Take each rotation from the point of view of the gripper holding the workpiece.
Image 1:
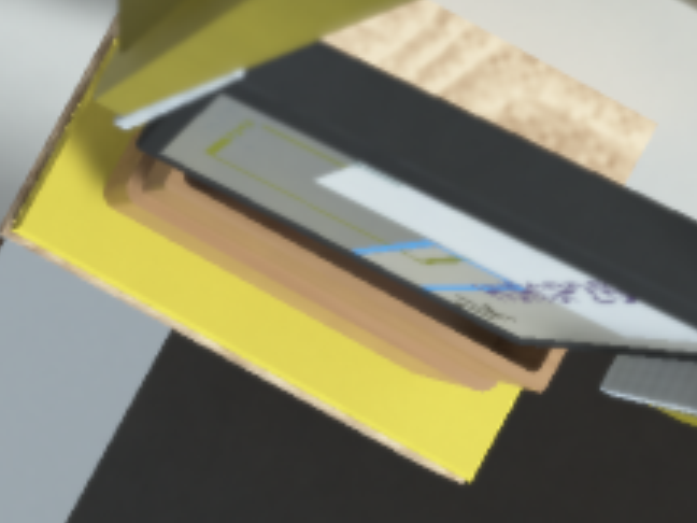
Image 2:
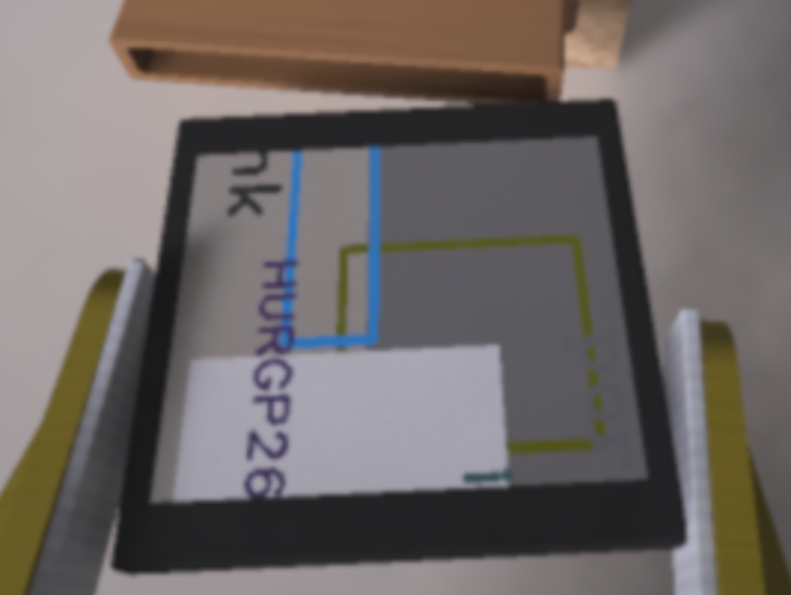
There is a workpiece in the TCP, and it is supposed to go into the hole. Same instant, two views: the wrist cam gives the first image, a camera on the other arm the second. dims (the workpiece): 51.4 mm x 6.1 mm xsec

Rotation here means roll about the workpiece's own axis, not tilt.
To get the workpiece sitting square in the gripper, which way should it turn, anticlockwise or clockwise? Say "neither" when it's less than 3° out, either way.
neither
